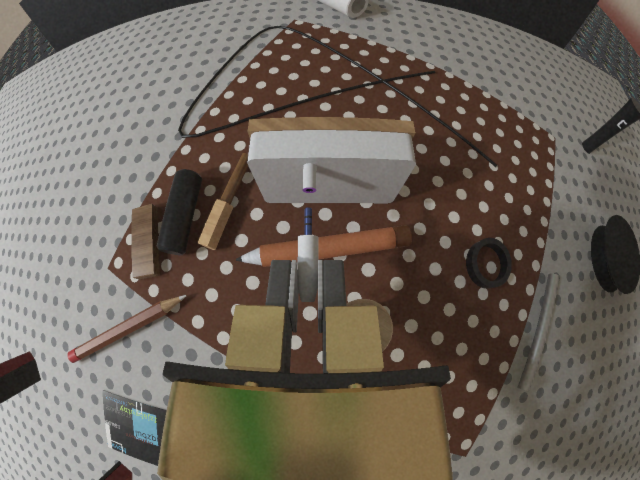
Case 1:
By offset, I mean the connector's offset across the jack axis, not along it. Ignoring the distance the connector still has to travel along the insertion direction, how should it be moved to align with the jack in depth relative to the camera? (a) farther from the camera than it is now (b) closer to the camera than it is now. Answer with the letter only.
a

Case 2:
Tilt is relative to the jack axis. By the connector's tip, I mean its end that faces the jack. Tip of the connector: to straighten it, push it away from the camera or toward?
Away

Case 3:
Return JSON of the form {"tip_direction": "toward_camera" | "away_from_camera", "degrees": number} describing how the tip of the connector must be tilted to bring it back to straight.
{"tip_direction": "away_from_camera", "degrees": 5}
